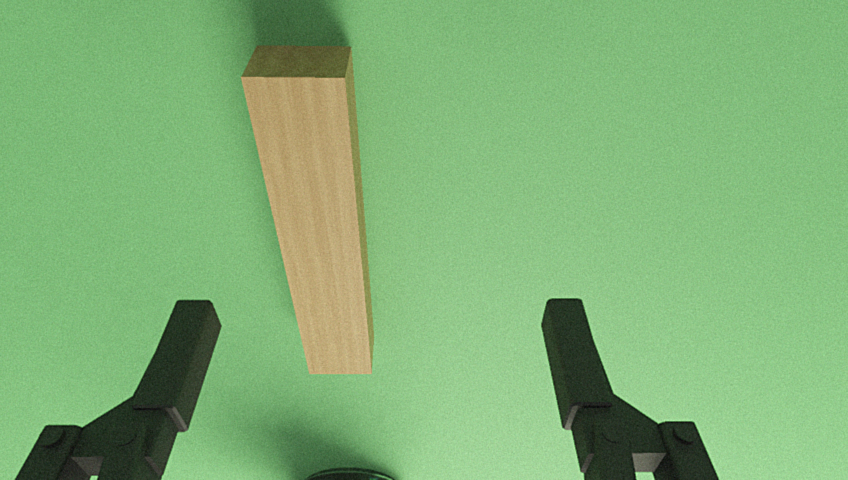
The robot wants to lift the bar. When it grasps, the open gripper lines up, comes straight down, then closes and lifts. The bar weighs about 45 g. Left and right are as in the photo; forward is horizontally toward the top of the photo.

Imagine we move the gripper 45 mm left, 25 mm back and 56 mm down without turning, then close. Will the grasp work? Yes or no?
Yes

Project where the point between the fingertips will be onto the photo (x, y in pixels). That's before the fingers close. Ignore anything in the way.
(271, 239)
